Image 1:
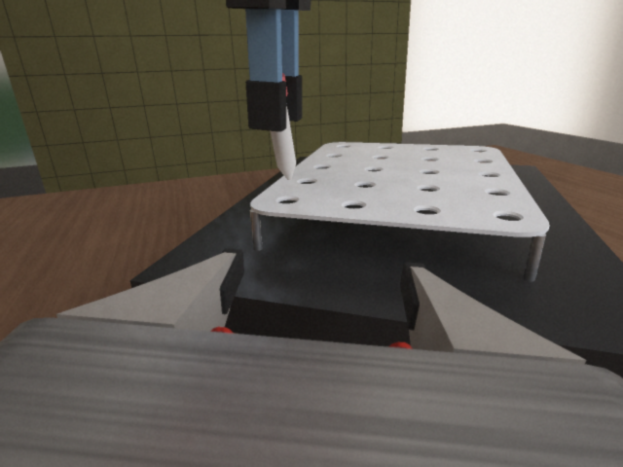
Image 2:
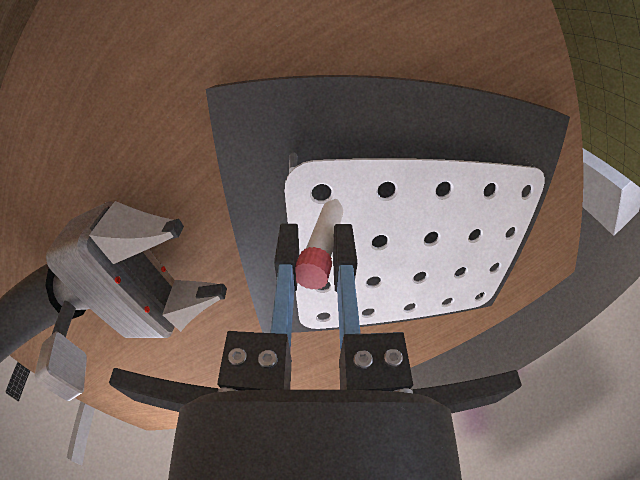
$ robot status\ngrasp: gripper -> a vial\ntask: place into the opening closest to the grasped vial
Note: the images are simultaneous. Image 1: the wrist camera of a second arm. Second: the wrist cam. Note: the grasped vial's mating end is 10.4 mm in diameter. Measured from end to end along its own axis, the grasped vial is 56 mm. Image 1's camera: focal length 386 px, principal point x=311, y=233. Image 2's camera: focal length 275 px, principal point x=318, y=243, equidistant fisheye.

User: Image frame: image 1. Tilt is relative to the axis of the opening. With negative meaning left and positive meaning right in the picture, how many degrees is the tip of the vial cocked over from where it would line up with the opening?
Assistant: 6°
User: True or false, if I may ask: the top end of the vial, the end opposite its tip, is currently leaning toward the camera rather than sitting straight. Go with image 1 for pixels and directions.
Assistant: True
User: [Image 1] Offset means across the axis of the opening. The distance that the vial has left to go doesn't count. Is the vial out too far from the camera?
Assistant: Yes
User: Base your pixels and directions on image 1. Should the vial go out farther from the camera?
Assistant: No
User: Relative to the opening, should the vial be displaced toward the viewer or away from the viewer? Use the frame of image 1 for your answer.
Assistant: Toward the viewer
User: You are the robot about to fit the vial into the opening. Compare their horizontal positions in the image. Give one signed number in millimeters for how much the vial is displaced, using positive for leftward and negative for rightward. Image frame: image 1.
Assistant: -1.5 mm
